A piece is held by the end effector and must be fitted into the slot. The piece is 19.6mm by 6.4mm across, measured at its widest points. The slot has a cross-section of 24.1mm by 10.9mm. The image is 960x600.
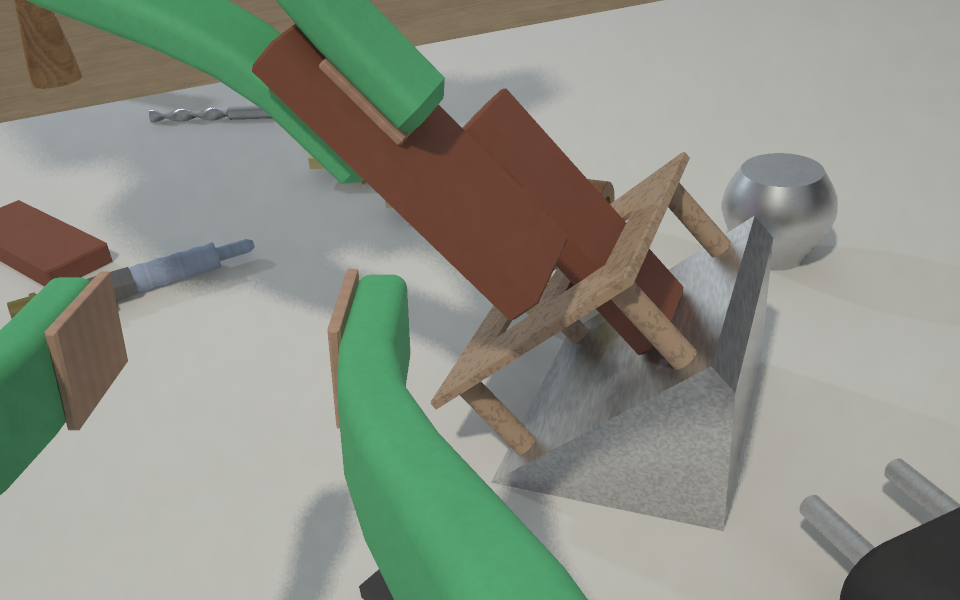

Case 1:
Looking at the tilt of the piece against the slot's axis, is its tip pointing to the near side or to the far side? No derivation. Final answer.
Far side

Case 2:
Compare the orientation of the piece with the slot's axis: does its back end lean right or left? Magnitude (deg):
Left, 2.4°

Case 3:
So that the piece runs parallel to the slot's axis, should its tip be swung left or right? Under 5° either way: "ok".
ok

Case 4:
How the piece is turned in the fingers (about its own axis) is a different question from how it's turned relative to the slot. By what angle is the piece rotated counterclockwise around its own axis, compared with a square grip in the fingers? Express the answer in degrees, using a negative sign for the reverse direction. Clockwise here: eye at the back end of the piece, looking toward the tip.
0.0

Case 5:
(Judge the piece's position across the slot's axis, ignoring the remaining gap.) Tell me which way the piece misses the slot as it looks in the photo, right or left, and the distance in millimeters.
Right, 4.0 millimeters

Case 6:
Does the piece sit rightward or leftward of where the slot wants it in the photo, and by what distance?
Rightward, 4.0 mm

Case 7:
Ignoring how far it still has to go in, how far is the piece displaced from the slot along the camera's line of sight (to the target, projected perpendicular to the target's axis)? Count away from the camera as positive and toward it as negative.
-40.2 mm

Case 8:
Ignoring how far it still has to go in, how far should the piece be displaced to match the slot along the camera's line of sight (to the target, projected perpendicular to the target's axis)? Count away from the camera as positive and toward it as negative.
+40.2 mm

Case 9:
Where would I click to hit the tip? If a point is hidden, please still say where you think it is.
(542, 278)

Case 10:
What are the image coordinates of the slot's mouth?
(527, 295)

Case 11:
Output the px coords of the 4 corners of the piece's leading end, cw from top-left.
(545, 256), (567, 241), (538, 303), (515, 319)

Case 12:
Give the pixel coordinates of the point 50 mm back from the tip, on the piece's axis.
(316, 54)

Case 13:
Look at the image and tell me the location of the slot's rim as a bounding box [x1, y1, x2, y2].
[489, 253, 562, 338]

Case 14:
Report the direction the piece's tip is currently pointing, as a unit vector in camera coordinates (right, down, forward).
[0.70, 0.68, 0.22]

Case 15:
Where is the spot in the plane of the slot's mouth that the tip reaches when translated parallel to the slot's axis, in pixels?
(576, 316)

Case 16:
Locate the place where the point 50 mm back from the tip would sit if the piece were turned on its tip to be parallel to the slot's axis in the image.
(326, 46)

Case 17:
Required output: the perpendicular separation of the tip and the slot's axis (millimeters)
40.4 mm
